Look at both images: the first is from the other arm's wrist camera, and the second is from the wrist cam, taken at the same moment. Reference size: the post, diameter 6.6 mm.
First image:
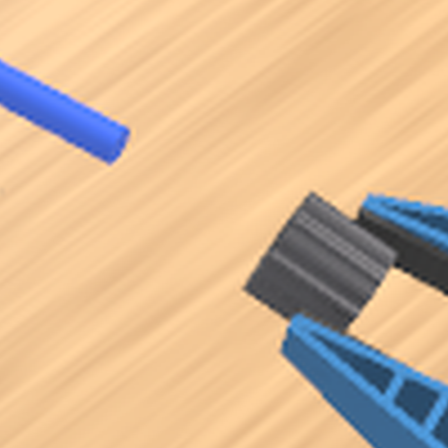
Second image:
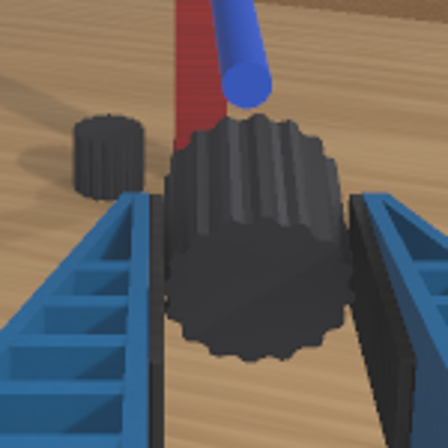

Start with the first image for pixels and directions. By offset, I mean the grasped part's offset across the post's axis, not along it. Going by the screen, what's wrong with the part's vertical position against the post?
It's low
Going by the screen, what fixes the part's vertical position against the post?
Bring it higher
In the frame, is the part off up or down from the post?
down
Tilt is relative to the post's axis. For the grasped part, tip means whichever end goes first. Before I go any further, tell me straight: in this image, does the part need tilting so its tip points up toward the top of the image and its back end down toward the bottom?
No
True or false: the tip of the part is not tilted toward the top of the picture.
False
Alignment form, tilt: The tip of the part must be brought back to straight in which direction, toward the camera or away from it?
The tip must be brought back 11° away from the camera.
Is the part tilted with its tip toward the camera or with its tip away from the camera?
It's tilted 11° with its tip toward the camera.
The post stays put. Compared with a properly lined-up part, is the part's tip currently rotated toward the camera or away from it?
The tip is rotated 11° toward the camera.
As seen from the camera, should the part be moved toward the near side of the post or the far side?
far
